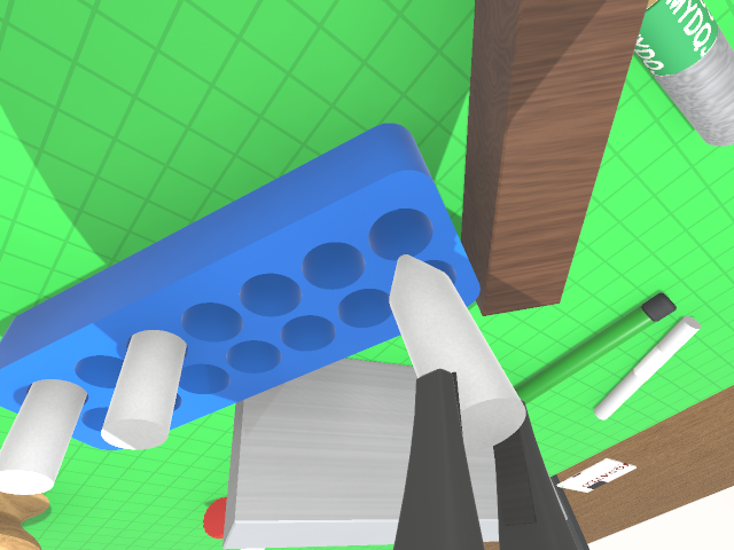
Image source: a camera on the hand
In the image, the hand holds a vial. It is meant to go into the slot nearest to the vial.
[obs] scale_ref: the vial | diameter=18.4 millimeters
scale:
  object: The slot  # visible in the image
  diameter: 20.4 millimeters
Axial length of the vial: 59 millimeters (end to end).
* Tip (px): (404,260)
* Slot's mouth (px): (400,235)
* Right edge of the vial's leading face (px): (411,257)
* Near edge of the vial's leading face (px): (402,255)
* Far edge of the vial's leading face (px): (406,265)
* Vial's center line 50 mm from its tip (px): (466,389)
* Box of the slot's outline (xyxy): [368, 208, 433, 260]
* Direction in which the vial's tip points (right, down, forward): [-0.21, -0.60, 0.77]
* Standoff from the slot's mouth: 5.5 mm
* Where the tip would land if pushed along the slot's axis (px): (401,249)
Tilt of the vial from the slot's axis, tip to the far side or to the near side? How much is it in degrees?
Far side, 3°
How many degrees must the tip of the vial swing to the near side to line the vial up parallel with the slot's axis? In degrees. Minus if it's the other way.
3
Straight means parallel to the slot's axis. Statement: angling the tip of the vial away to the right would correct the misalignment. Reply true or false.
true
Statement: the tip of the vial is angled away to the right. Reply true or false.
false
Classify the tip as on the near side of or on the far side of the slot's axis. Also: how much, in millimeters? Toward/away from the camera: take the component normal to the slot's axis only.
Far side, 5.4 mm
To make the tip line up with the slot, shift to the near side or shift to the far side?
Near side
